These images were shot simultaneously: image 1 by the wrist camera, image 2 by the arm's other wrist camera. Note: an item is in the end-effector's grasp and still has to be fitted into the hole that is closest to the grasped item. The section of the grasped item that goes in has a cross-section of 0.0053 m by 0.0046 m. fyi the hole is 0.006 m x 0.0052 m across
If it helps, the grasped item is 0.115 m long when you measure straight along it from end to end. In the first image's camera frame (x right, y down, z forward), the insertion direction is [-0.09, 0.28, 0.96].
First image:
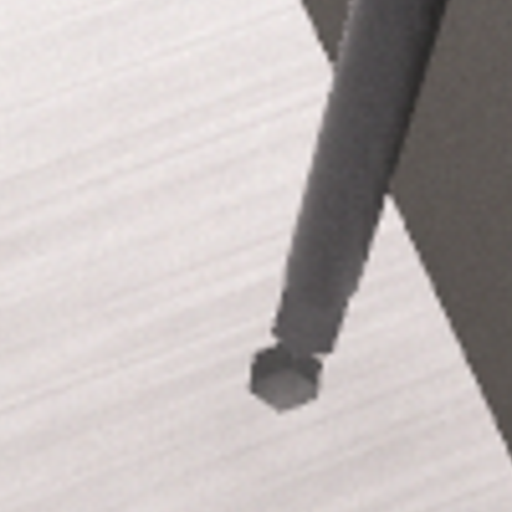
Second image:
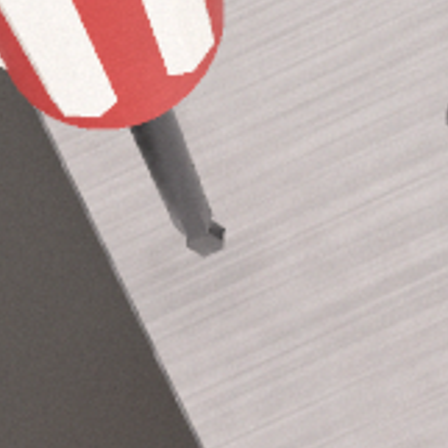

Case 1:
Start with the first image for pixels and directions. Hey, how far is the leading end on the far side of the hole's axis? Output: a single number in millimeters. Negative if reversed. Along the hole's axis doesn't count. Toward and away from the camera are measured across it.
+0.6
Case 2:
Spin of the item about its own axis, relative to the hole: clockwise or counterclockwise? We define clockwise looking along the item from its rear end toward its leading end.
Clockwise
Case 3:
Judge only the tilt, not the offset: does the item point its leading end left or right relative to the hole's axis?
Left
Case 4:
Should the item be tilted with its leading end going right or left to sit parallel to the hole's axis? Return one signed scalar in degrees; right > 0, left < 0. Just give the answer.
+6
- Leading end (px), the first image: (306, 329)
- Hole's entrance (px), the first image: (285, 376)
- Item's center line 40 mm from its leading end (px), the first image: (380, 70)
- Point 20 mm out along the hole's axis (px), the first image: (285, 278)
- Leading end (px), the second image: (194, 221)
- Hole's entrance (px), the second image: (205, 237)
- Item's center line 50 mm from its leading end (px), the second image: (140, 91)
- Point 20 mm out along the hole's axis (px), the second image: (204, 187)
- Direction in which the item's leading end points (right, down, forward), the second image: [0.21, 0.14, 0.97]
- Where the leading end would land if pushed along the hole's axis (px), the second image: (194, 241)
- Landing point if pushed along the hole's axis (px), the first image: (305, 369)
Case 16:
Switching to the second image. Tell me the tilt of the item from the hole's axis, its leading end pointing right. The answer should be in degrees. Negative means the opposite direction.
+6
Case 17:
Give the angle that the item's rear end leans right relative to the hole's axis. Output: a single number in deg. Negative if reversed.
-6
